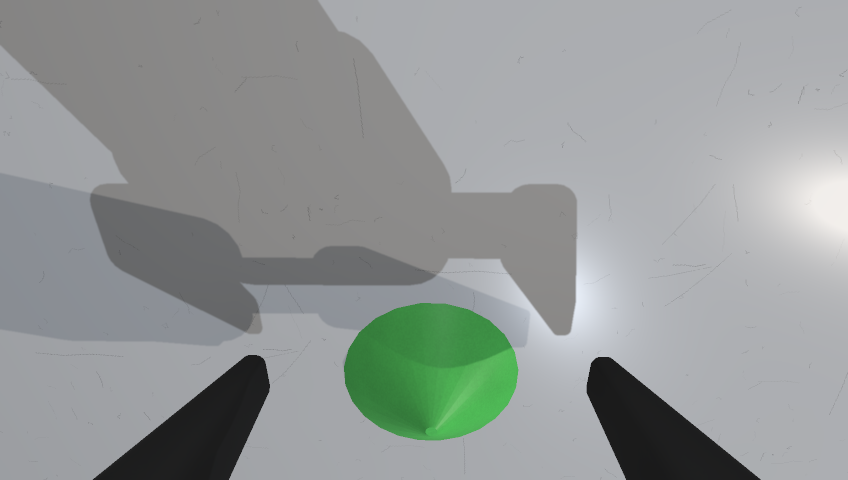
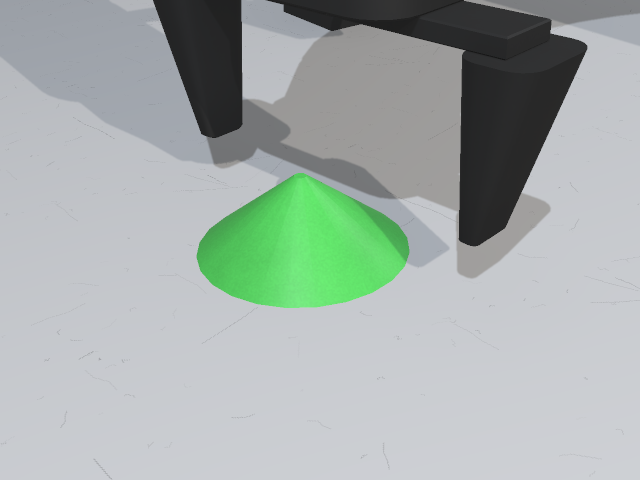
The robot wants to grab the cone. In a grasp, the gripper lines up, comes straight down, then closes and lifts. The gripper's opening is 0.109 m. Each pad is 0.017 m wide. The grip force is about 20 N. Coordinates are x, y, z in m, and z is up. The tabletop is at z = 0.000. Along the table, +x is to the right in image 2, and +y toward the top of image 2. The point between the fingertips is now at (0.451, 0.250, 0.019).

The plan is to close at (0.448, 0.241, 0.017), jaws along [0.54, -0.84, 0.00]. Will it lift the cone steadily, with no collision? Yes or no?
No
